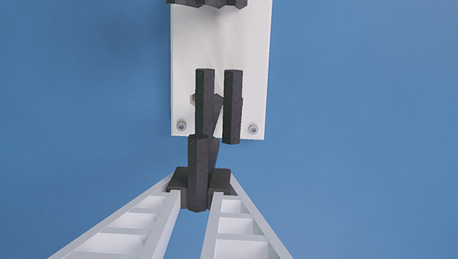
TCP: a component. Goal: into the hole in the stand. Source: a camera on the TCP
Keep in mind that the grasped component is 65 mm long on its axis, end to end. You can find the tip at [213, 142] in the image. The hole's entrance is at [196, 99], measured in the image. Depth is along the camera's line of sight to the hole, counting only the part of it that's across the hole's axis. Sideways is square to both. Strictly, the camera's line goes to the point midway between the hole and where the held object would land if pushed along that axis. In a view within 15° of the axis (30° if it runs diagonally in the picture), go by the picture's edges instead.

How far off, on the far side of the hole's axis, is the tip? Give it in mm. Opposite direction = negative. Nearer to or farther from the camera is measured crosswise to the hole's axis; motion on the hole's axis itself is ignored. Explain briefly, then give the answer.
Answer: Tip at [213, 142], hole at [196, 99]
Gap along the axis ≈ 4.1 mm
Pushed straight in, it lands at [213, 140]
Its miss has a component of 30.0 px to the far side
Scale that way ≈ 1.98 px/mm
Offset = 30.0 / 1.98 = 15.2 mm
=> 15.2
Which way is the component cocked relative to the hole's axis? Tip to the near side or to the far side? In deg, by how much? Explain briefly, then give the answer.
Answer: If it were straight, the component would be seen about 18° from end-on
It's seen about 18° from end-on
Its rear end leans 18 - 18 = 0°
=> 0°
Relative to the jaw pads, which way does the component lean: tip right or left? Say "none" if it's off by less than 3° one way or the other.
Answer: none
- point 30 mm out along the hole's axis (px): [186, 114]
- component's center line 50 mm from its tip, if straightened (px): [201, 184]
